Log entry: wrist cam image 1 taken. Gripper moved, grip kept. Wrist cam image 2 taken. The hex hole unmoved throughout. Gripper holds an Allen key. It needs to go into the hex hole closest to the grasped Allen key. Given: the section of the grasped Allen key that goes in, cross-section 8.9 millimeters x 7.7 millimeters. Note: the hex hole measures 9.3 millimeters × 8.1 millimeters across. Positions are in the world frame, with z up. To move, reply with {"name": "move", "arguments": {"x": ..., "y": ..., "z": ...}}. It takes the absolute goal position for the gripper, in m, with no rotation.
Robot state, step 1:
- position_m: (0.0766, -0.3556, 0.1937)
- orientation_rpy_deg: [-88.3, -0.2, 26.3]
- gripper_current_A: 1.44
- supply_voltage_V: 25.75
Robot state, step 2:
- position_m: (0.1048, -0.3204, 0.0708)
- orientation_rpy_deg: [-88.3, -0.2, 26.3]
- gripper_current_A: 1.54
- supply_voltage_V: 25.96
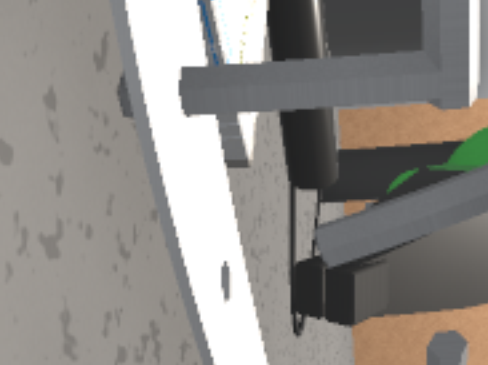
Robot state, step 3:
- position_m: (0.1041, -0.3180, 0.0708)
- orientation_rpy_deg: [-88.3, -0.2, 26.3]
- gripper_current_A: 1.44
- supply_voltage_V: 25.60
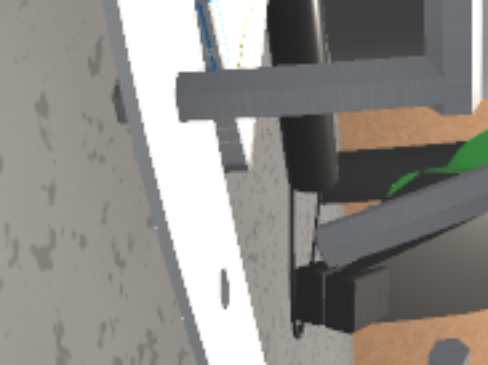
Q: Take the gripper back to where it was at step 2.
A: {"name": "move", "arguments": {"x": 0.1048, "y": -0.3204, "z": 0.0708}}
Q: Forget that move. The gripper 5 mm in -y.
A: {"name": "move", "arguments": {"x": 0.1041, "y": -0.3230, "z": 0.0708}}
